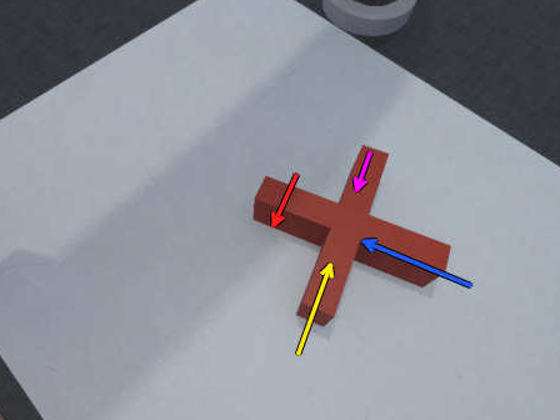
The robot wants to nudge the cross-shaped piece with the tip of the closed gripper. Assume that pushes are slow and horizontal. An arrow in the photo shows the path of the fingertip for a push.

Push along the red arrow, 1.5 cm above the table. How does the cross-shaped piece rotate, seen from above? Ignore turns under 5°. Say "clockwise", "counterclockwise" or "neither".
counterclockwise
